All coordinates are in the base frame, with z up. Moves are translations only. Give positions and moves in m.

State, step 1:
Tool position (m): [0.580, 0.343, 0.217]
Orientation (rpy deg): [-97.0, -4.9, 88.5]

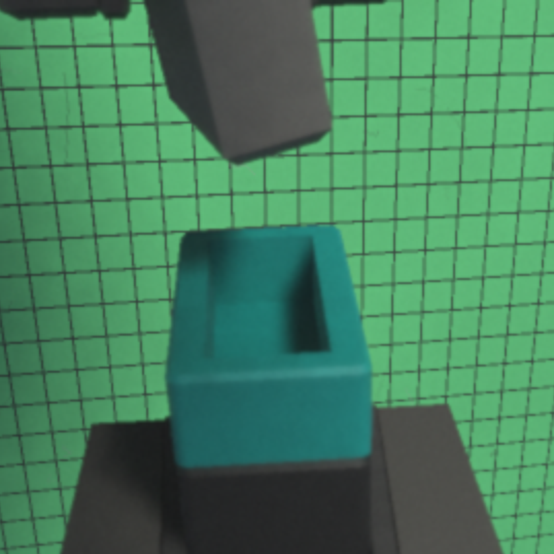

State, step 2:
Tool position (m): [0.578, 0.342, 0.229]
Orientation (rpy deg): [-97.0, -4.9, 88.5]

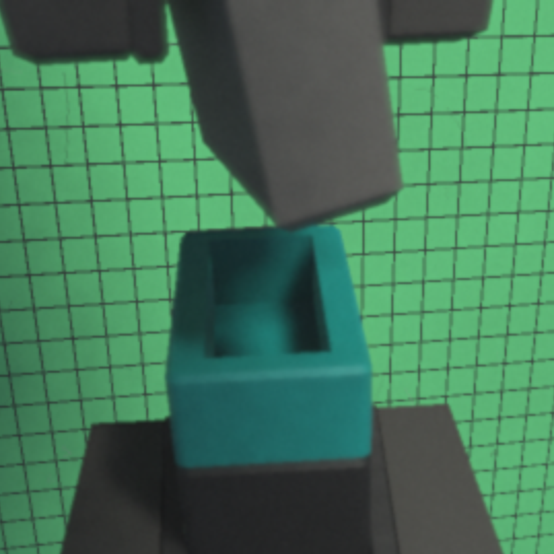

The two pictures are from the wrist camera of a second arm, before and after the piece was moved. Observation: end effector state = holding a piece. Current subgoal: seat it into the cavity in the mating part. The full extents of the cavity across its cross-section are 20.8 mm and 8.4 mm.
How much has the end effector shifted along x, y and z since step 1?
[-0.002, -0.001, 0.012]
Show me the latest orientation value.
[-97.0, -4.9, 88.5]
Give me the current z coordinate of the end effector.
0.229 m
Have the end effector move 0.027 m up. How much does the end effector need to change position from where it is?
[0.000, 0.000, 0.027]
